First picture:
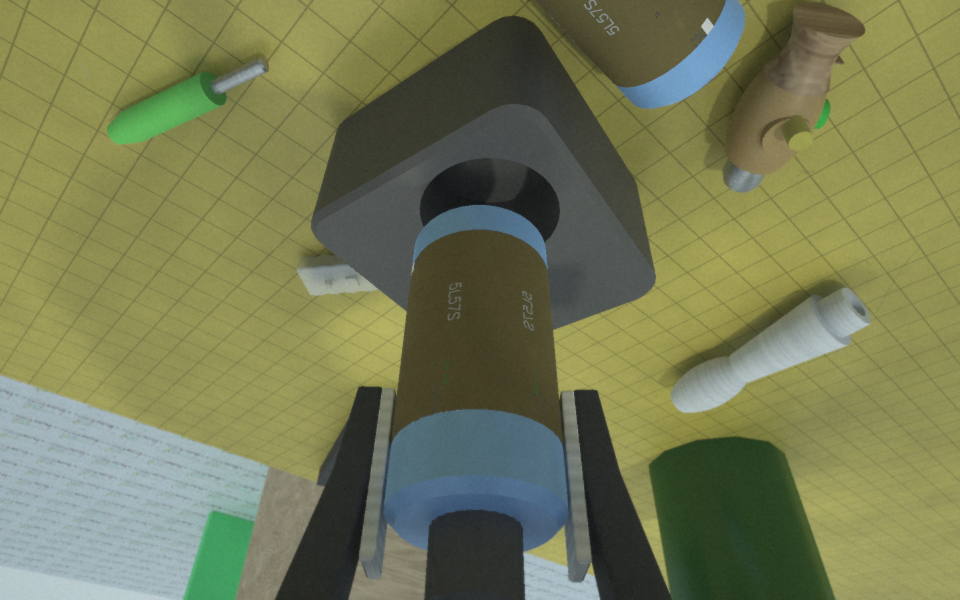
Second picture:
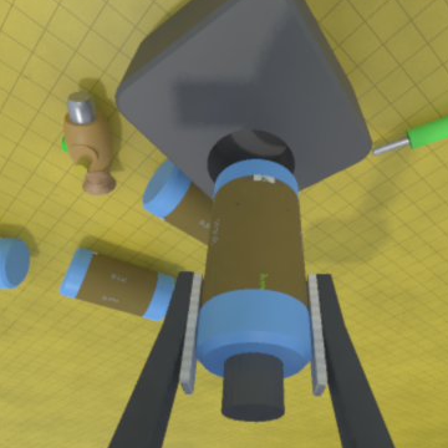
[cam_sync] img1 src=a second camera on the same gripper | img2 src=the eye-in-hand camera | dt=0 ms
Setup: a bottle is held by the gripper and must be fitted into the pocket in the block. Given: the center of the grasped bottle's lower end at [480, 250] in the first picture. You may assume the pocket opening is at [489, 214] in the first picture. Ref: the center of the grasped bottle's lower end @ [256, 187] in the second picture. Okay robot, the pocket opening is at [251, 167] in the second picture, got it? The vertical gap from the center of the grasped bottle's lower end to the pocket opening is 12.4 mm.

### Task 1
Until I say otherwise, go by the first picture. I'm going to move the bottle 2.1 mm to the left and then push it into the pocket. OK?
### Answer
Not yet. That move goes the wrong way. Swing the bottle's tail end 3° away from the viewer, pivoting on its leading end. Move the bottle 2.1 mm to the right. Then slide it straight in.

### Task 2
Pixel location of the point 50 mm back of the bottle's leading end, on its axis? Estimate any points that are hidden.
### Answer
[477, 439]

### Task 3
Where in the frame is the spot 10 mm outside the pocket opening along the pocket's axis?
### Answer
[489, 243]

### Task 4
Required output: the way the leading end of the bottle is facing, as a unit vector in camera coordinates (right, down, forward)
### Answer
[0.01, -0.75, 0.67]

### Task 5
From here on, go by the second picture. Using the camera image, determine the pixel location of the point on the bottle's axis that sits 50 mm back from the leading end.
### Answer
[254, 307]

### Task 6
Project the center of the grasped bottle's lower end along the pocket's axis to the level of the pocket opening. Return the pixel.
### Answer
[256, 167]

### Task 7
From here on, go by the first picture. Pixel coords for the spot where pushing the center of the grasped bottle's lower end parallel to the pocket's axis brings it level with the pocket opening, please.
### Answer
[481, 214]
